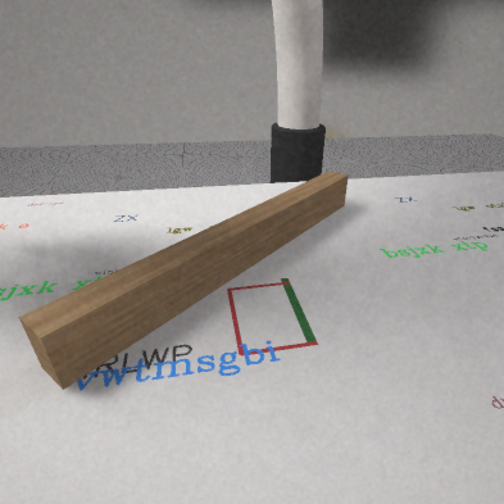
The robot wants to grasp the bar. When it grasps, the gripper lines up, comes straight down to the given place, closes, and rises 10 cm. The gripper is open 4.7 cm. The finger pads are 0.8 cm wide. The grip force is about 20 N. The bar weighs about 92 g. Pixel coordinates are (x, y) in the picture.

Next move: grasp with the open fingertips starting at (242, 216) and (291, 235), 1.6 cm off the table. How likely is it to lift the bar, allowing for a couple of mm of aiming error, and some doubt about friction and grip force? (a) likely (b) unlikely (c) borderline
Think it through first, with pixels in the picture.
Way in: clear.
The fingers overlap it by 1.4 cm from their tips.
Width at the pads: 1.9 cm
Once gripped, the pads press on it head-on.
Weight: about 92 g
Center of mass: (246, 239), 2.4 cm horizontally from the middle of where it's gripped
The pads can hold that.
Answer: a
